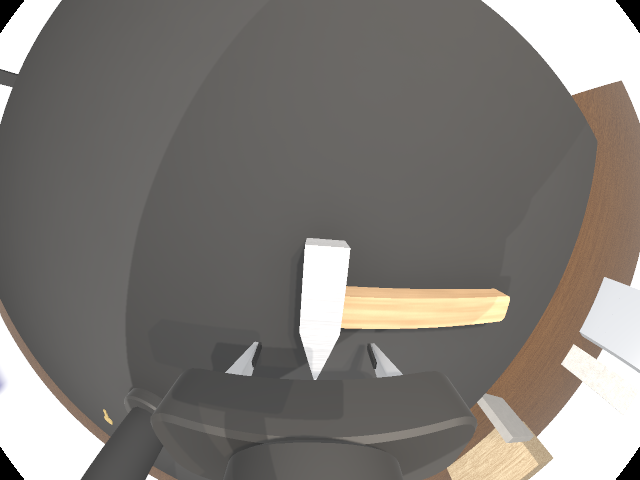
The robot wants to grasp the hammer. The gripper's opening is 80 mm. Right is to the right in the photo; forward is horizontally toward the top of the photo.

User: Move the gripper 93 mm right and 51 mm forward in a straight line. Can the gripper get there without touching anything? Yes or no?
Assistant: No
